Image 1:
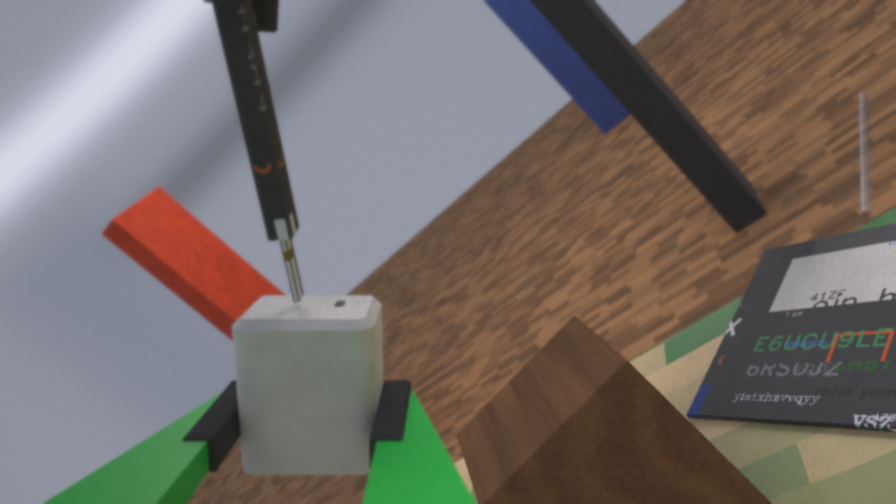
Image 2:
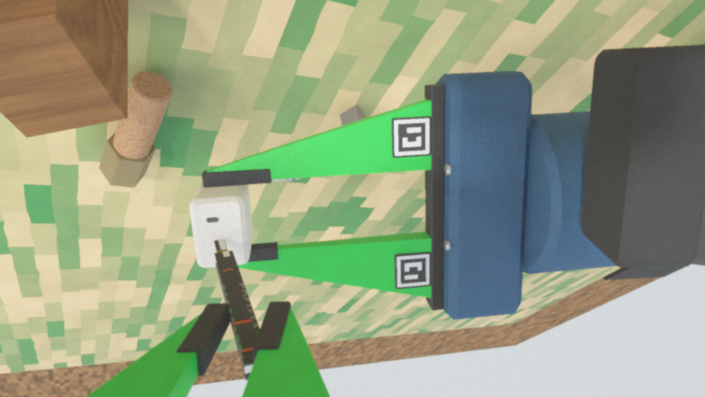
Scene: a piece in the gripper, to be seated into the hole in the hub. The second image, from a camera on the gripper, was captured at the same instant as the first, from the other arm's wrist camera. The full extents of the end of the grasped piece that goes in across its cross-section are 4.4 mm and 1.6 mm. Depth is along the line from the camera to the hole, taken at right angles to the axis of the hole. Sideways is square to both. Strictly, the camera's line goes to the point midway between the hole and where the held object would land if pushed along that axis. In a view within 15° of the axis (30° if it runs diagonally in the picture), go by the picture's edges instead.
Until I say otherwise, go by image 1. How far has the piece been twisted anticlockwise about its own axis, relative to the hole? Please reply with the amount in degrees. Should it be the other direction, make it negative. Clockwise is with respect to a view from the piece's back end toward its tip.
-1
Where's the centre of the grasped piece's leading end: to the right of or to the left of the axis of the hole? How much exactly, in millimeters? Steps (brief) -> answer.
Tip at (298, 298), hole at (340, 303)
Gap along the axis ≈ 1.8 mm
Pushed straight in, it lands at (299, 306)
Its miss has a component of 41.0 px to the left
Scale that way ≈ 4.78 px/mm
Offset = 41.0 / 4.78 = 8.6 mm
Answer: left, 8.6 mm
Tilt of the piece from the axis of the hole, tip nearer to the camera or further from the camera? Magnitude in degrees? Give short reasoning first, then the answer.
If it were straight, the piece would be seen about 74° from end-on
It's seen about 64° from end-on
Its back end leans 74 - 64 = 10° nearer to the camera, so its tip points further from the camera
Answer: further, 10 deg
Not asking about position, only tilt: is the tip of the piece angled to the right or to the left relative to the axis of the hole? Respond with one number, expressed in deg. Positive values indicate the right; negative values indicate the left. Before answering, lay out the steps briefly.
Tip at (298, 298)
50 mm back along its center line: (243, 52)
If it were straight, that would be at (285, 50)
The difference has a component of 38.7 px to the left
At about 5.55 px/mm, that's 38.7 / 5.55 = 7.0 mm
Its back end leans asin(7.0 / 50) = 8° that way, so its tip points to the right
Answer: +8
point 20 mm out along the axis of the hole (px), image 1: (336, 211)
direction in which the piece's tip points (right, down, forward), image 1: [0.10, 0.90, 0.43]
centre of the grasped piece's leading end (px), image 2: (219, 241)
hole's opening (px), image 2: (212, 219)
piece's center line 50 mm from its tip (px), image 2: (238, 306)
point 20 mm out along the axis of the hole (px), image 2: (205, 236)
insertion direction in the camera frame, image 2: [-0.14, -0.26, 0.95]
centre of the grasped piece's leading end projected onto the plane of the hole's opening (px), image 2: (219, 239)
